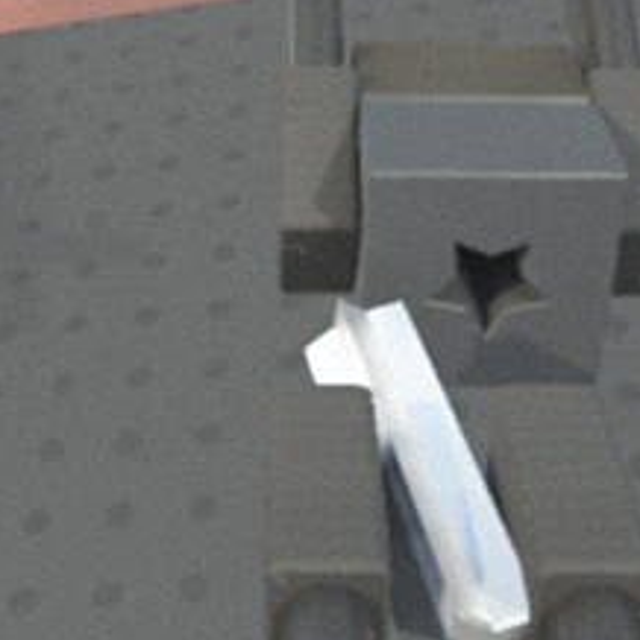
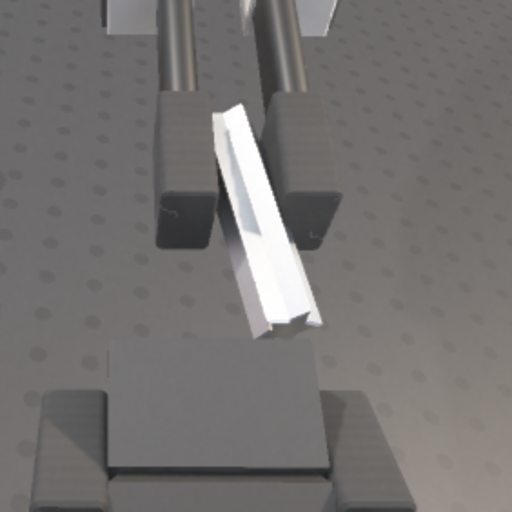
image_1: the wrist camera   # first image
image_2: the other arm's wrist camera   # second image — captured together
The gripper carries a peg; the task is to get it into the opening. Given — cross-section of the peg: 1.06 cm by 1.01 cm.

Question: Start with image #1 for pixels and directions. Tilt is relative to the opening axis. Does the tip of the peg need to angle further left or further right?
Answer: Further right
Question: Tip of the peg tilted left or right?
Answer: Left
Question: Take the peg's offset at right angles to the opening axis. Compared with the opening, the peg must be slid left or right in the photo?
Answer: Right
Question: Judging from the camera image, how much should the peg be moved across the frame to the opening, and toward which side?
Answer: 13.8 mm toward the right
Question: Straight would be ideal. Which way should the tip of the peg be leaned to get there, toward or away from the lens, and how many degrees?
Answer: Away from the lens, 2°
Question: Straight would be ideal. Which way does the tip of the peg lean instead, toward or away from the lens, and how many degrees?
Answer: Toward the lens, 2°
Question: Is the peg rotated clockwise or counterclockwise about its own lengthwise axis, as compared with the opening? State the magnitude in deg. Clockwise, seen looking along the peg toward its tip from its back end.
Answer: 10° clockwise
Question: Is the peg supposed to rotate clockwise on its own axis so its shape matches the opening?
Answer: No
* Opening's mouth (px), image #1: (488, 286)
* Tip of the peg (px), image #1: (360, 335)
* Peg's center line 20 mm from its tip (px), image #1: (412, 470)
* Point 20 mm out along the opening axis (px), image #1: (519, 407)
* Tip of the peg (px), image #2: (289, 329)
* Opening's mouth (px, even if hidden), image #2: (199, 376)
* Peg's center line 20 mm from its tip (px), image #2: (253, 219)
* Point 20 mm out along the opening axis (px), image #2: (192, 255)
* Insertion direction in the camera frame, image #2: [0.00, 0.85, -0.53]
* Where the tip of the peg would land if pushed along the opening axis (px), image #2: (295, 378)
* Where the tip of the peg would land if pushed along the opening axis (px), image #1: (356, 292)
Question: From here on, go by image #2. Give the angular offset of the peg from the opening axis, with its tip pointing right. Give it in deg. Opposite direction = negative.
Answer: +10
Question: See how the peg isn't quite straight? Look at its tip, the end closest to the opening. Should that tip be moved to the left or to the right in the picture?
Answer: Left
